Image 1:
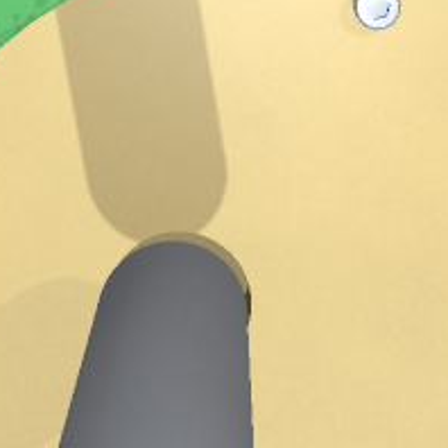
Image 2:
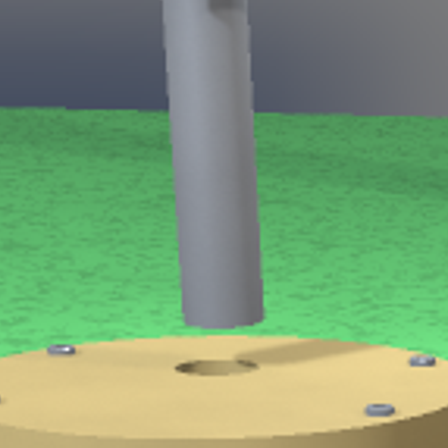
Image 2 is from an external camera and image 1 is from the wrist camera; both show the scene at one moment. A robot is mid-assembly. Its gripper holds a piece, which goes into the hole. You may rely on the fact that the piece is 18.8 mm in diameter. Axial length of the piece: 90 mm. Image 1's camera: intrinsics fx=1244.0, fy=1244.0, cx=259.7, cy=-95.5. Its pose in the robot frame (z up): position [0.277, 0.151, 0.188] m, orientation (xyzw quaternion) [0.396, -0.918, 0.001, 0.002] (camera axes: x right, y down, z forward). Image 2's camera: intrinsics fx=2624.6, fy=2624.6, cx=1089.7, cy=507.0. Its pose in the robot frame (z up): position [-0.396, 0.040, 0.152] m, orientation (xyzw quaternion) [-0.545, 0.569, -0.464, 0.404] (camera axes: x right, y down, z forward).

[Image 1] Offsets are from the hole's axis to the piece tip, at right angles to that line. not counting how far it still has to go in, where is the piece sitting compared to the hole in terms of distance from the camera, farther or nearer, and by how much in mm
nearer, 2 mm

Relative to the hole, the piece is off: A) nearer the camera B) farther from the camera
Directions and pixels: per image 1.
A

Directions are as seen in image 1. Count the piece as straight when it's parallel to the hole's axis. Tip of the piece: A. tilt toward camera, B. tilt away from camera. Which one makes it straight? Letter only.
B

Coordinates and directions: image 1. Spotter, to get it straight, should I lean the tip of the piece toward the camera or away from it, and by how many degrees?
Away from the camera, 2°

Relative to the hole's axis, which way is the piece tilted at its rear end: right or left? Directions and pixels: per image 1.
right

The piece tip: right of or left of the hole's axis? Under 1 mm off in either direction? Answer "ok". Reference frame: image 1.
ok

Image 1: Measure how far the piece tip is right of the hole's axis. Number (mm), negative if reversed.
-1
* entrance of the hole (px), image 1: [179, 304]
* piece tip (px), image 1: [172, 314]
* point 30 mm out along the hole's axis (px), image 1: [162, 390]
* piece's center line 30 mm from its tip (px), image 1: [160, 424]
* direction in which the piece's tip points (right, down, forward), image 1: [-0.03, -0.05, 1.00]
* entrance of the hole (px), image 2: [217, 367]
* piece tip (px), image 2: [223, 319]
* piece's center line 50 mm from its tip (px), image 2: [211, 113]
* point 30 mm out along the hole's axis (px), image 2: [213, 244]
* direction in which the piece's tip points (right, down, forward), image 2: [-0.04, 0.96, 0.29]
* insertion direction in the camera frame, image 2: [-0.05, 0.97, 0.24]
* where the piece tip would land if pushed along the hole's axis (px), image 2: [225, 366]
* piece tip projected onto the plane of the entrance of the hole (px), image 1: [178, 286]

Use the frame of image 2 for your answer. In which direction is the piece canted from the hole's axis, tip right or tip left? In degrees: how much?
right, 1 degree
